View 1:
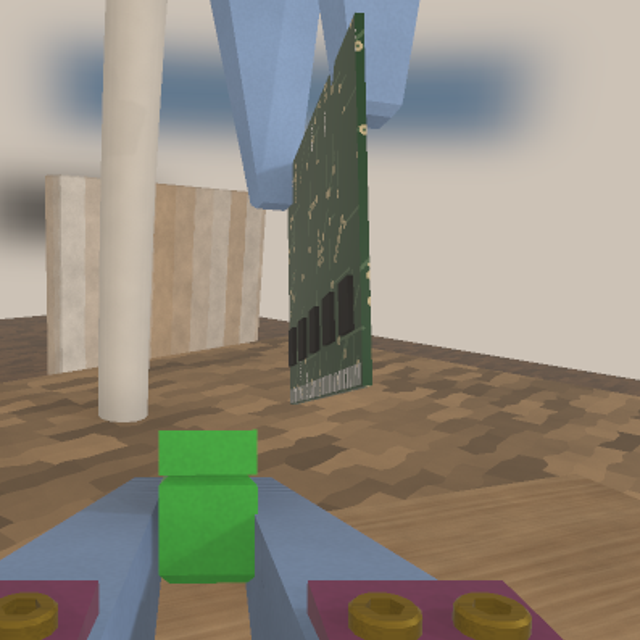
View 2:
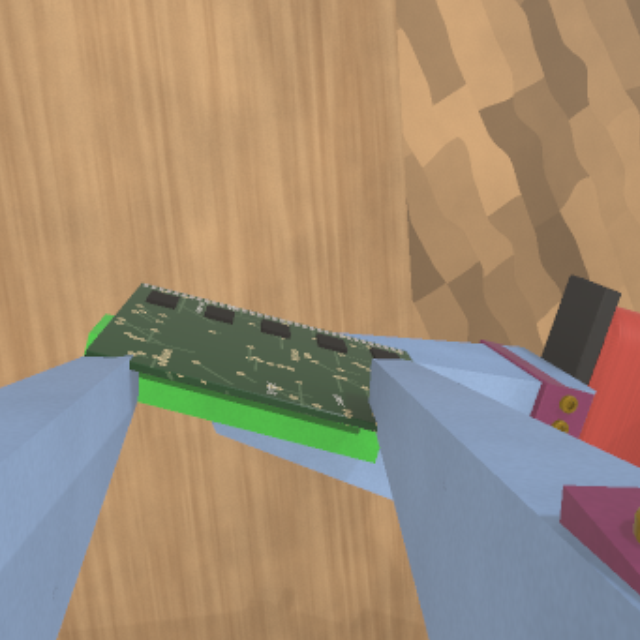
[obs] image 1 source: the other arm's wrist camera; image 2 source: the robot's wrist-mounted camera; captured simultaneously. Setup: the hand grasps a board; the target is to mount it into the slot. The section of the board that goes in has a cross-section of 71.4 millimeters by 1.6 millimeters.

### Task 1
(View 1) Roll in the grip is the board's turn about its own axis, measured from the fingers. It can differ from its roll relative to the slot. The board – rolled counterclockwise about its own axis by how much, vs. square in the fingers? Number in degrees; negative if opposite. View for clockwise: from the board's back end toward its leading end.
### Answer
-13
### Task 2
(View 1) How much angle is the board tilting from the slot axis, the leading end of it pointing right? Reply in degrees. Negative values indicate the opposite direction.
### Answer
0
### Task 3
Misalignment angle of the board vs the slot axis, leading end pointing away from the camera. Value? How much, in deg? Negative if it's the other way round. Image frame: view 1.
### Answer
0
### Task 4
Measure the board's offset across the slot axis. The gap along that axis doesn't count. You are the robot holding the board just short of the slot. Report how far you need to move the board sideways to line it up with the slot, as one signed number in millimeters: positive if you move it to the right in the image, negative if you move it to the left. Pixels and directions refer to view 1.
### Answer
-26.2 mm
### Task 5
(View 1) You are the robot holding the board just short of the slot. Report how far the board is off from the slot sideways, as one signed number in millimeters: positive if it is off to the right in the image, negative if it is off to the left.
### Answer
+26.2 mm
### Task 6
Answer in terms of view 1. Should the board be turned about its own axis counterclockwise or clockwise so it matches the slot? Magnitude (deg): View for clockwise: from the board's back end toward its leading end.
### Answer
0 degrees
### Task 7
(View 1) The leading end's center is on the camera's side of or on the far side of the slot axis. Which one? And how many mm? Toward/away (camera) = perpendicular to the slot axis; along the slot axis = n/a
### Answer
Camera's side, 1.3 mm
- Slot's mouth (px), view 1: (201, 431)
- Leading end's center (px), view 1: (321, 397)
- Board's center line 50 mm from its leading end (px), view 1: (317, 173)
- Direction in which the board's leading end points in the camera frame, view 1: [0.01, 1.00, -0.07]
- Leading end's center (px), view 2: (274, 319)
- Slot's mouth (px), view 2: (234, 399)
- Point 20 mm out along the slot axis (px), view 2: (231, 426)
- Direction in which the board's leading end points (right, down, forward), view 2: [-0.02, -0.13, 0.99]
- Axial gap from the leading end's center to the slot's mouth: 7.0 mm
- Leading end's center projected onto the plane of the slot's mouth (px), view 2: (274, 313)
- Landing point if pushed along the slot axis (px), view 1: (322, 430)
